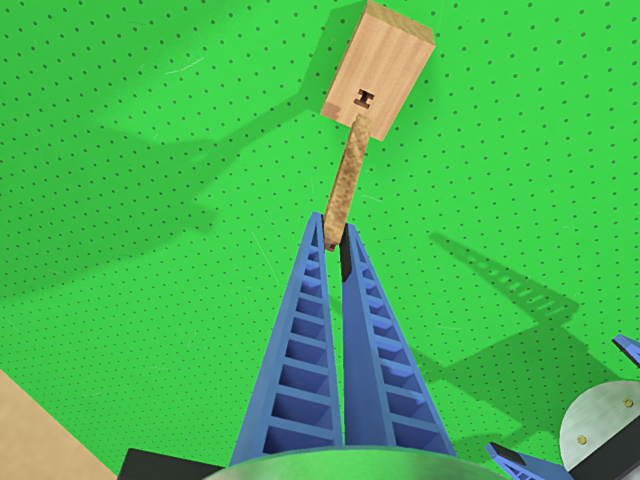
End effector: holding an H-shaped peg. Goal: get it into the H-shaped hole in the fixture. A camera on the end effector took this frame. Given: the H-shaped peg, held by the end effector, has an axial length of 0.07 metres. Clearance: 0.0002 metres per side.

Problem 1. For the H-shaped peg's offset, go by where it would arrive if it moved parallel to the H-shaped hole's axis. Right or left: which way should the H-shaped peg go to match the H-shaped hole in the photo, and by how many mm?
Left, 1.0 mm
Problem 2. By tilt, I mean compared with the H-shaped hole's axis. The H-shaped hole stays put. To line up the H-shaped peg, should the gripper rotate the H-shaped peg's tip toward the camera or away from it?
Rotate the tip 16.0° away from the camera.
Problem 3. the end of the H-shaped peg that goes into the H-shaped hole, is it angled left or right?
right
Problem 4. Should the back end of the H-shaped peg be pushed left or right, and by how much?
Right, 5.8°
